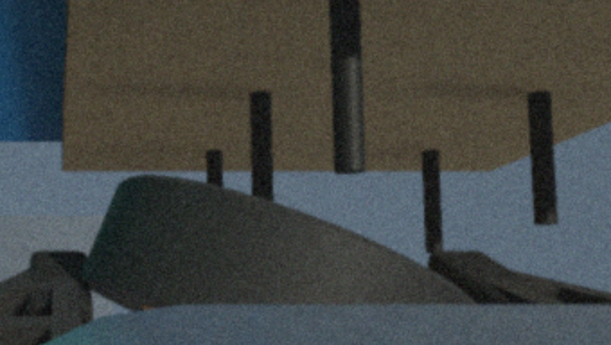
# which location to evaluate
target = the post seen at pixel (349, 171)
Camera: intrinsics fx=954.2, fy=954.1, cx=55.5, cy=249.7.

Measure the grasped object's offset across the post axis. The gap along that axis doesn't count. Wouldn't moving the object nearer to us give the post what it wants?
No
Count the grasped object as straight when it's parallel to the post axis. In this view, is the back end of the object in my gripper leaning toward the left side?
Yes
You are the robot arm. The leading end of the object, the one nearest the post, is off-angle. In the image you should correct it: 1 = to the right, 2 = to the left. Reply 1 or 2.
2
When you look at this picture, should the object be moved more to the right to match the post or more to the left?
right
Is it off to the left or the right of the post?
left
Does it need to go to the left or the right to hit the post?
right
